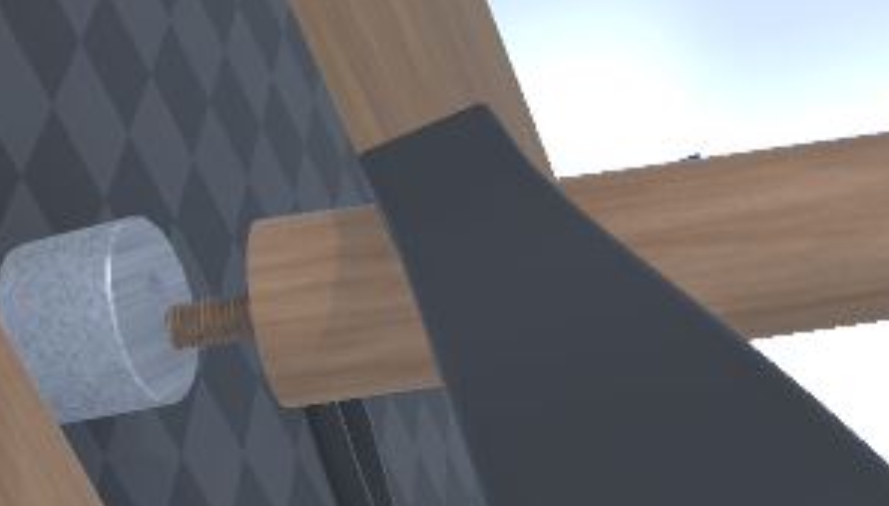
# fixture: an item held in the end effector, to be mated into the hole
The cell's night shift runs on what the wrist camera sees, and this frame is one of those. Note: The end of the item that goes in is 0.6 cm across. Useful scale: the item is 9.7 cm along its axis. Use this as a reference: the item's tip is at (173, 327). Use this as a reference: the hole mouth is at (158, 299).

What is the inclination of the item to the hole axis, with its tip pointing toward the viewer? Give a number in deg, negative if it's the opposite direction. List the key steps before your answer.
If it were straight, the item would be seen about 67° from end-on
It's seen about 74° from end-on
Its rear end leans 74 - 67 = 7° away from the viewer, so its tip points toward the viewer
So: 7
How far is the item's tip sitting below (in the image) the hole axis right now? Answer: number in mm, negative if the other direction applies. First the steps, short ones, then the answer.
Tip at (173, 327), hole at (158, 299)
Gap along the axis ≈ 2.2 mm
Pushed straight in, it lands at (157, 330)
Its miss has a component of 30.1 px toward the bottom of the picture
Scale that way ≈ 7.92 px/mm
Offset = 30.1 / 7.92 = 3.8 mm
So: 3.8
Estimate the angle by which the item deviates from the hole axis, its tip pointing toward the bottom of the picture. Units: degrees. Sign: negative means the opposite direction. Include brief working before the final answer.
Tip at (173, 327)
50 mm back along its center line: (597, 266)
If it were straight, that would be at (586, 240)
The difference has a component of 28.6 px toward the bottom of the picture
At about 9.06 px/mm, that's 28.6 / 9.06 = 3.2 mm
Its rear end leans asin(3.2 / 50) = 4° that way, so its tip points toward the top of the picture
So: -4
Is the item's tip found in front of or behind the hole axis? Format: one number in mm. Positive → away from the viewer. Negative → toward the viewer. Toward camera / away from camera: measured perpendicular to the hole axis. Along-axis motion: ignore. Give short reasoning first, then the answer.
Tip at (173, 327), hole at (158, 299)
Gap along the axis ≈ 2.2 mm
Pushed straight in, it lands at (157, 330)
Its miss has a component of 7.6 px toward the viewer
Scale that way ≈ 3.15 px/mm
Offset = 7.6 / 3.15 = 2.4 mm
So: -2.4
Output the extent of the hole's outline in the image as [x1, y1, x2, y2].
[146, 274, 169, 325]
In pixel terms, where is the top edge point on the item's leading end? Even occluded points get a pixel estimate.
(169, 304)
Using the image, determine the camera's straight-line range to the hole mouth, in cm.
20.0 cm
